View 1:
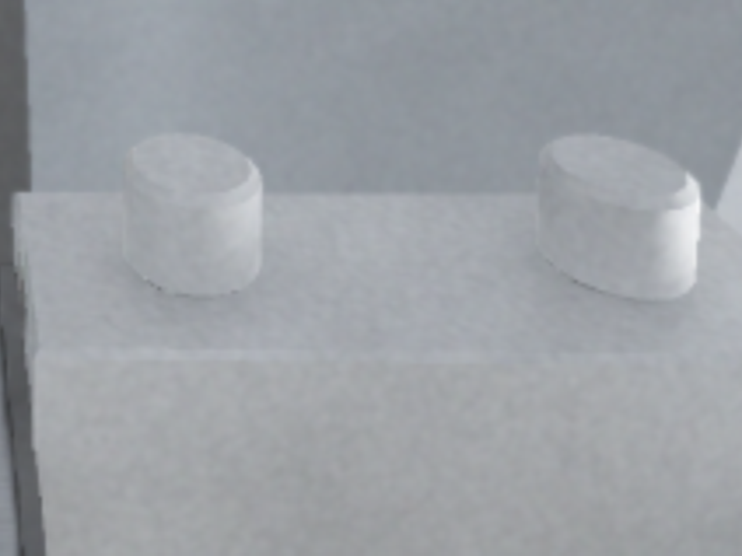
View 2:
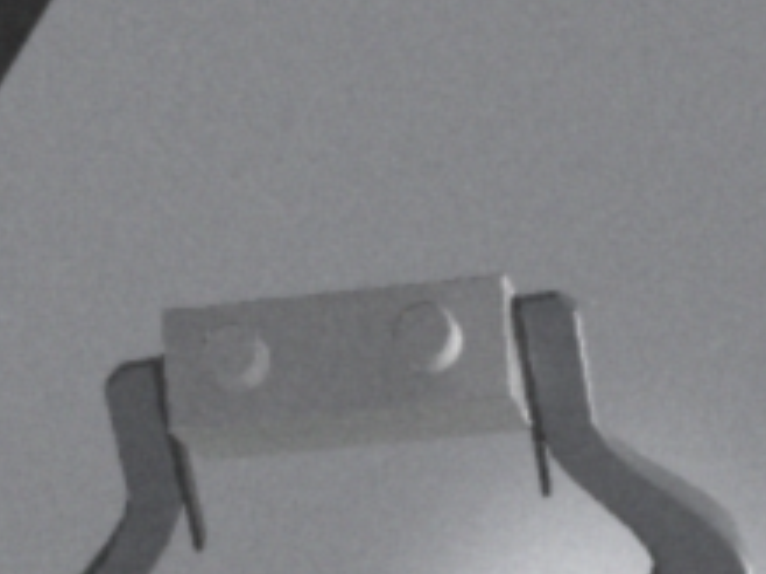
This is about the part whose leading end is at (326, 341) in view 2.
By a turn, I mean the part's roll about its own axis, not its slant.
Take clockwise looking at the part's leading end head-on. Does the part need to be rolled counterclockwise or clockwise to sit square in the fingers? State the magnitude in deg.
Counterclockwise, 4°
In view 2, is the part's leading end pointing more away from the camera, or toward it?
Toward
